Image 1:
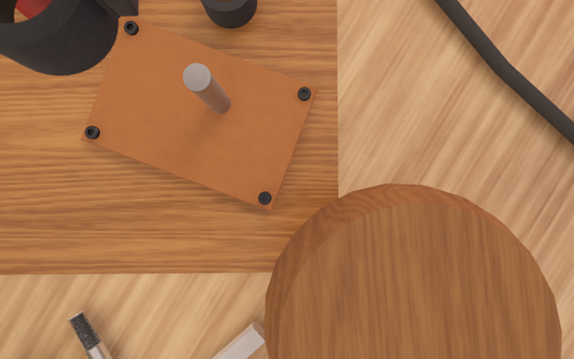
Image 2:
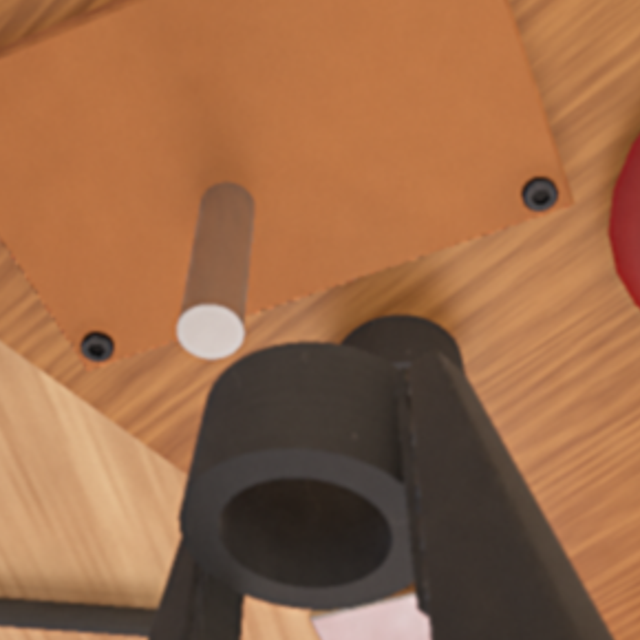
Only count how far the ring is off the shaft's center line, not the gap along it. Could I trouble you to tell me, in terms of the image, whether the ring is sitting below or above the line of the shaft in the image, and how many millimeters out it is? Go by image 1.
Above, 1 mm

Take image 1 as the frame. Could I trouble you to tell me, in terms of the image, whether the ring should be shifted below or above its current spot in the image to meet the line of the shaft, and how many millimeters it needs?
Below, 1 mm

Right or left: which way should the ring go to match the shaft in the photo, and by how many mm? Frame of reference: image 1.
Right, 21 mm

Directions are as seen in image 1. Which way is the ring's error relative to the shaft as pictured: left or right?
Left

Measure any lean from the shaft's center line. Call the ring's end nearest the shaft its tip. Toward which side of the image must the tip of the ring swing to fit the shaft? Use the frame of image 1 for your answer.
Right

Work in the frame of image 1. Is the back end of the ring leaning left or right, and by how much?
Right, 8°
